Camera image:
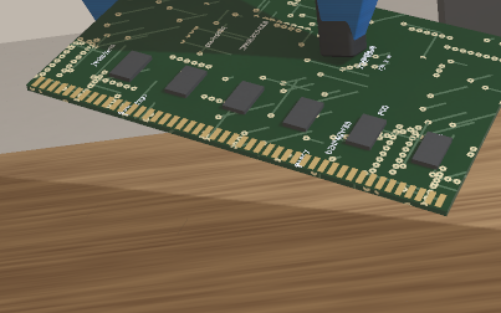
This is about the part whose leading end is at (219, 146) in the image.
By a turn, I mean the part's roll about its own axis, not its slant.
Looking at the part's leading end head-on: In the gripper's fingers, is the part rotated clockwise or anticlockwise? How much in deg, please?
clockwise, 14.4°
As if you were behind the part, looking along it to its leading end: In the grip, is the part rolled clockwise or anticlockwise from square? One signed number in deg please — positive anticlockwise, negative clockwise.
14.4
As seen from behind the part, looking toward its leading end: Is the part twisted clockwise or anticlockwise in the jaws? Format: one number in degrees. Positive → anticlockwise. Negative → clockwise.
14.4
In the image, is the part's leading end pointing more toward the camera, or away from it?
toward
